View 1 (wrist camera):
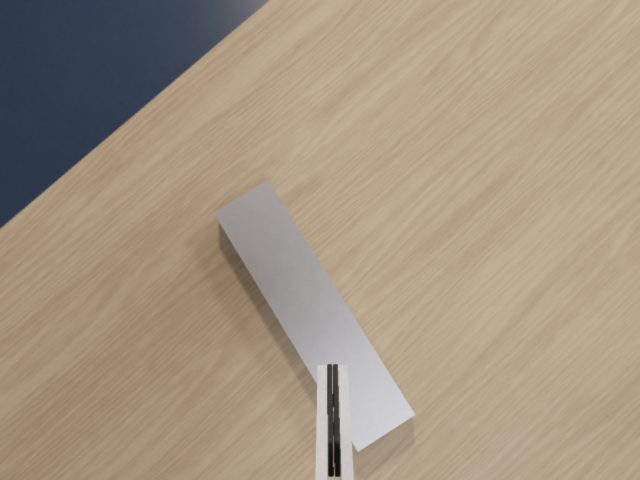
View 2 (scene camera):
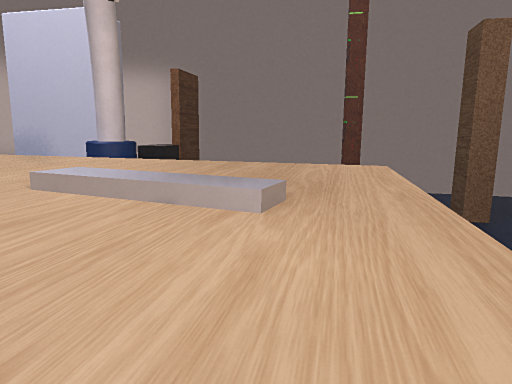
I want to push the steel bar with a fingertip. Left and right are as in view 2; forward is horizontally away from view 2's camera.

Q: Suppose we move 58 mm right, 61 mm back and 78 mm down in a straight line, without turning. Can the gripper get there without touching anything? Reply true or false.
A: true
